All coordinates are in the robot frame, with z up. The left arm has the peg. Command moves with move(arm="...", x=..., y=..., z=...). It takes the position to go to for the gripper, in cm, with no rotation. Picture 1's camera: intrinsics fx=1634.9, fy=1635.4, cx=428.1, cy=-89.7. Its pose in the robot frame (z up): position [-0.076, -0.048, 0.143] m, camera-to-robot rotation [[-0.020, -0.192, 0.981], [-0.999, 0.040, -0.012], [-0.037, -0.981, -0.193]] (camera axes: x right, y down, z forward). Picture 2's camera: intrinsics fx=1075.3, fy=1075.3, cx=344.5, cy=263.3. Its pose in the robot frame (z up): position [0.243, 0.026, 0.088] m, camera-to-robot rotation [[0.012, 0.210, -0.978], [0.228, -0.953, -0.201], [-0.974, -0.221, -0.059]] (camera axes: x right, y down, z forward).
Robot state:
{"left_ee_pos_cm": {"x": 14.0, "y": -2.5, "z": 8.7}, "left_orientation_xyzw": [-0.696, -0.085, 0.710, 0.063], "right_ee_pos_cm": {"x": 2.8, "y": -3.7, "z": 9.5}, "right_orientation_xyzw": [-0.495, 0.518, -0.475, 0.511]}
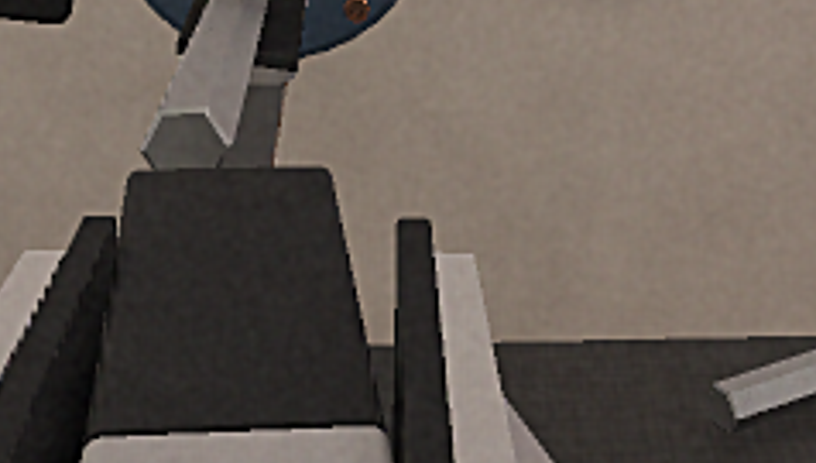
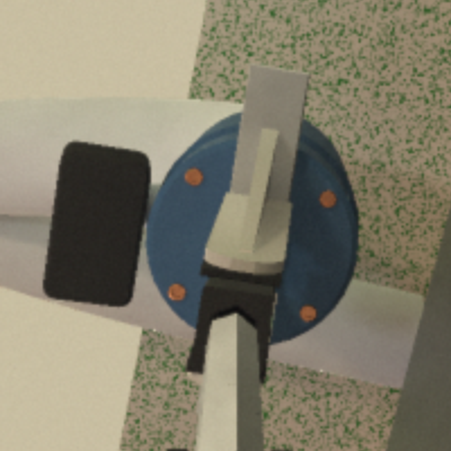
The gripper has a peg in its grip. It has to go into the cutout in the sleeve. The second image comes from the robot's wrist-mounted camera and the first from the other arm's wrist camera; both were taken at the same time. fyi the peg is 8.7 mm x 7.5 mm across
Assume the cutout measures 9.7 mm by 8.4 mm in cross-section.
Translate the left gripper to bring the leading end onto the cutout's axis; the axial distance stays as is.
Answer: move(arm="left", x=14.0, y=-2.9, z=8.7)
